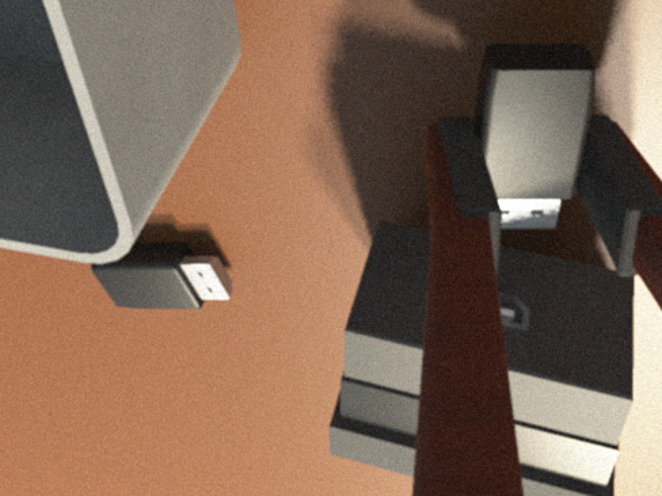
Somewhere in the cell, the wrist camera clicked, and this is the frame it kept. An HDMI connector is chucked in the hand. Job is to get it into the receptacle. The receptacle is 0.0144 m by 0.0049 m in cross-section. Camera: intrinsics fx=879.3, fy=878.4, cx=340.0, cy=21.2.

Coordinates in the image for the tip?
(515, 220)
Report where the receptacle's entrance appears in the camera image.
(484, 304)
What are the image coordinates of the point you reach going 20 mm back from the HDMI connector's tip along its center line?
(528, 136)
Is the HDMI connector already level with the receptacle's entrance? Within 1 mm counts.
no
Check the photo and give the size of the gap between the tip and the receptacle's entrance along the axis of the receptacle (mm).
12.3
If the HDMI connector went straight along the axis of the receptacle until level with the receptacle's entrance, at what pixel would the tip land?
(508, 262)
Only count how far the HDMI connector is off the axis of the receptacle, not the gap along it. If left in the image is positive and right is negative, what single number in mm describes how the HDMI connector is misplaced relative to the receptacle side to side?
-3.0 mm
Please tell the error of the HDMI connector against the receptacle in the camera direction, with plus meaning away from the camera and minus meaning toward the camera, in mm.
+11.1 mm
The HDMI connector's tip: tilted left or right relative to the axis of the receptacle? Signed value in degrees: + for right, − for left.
1
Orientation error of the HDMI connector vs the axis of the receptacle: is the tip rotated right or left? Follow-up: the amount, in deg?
1° right
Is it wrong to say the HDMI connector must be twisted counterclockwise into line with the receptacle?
Yes
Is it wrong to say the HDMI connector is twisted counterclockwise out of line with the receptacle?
No
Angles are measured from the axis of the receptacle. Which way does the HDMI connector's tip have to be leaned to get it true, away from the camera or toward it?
Away
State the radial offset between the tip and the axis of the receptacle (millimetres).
11.5
